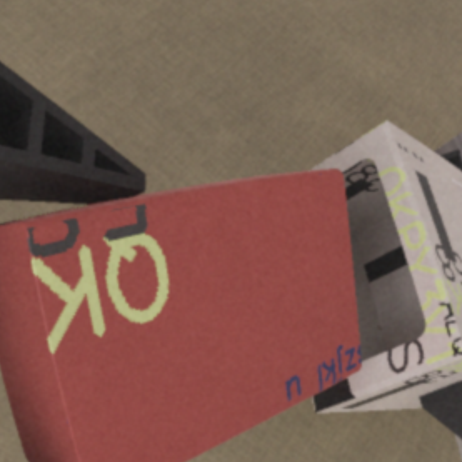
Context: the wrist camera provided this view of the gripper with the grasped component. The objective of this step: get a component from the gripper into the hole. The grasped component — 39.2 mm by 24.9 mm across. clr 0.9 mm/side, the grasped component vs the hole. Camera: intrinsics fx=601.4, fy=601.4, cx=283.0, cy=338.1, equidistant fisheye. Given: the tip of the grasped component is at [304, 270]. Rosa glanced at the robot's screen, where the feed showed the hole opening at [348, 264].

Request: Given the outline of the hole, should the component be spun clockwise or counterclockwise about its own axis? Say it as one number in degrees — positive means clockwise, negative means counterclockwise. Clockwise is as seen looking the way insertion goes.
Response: -26.7
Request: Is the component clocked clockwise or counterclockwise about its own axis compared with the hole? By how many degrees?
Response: clockwise, 26.7°
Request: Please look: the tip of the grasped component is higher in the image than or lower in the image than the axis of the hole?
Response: lower
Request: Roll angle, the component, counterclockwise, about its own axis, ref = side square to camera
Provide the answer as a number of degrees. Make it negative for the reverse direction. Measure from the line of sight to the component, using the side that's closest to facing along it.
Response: -15.0
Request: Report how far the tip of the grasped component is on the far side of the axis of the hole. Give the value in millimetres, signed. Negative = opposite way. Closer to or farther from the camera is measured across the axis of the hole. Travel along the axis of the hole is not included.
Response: 1.8
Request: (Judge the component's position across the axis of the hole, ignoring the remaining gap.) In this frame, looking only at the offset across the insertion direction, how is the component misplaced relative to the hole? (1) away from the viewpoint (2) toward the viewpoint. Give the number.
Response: 1
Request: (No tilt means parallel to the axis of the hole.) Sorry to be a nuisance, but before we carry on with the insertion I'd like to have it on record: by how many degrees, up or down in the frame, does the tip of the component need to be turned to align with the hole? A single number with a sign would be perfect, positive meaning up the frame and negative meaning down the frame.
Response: -21.2°
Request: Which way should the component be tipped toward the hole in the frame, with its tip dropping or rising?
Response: dropping
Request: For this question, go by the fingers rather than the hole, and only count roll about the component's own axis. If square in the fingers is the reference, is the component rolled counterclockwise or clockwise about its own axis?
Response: clockwise
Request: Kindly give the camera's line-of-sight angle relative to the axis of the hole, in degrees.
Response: 37.0°
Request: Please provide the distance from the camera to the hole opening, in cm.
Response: 12.7 cm
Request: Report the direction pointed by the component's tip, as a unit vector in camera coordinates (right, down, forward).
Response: [0.69, -0.29, 0.66]
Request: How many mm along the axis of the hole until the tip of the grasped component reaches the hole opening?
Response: 11.0 mm
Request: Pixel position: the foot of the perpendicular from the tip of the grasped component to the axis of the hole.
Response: [315, 255]
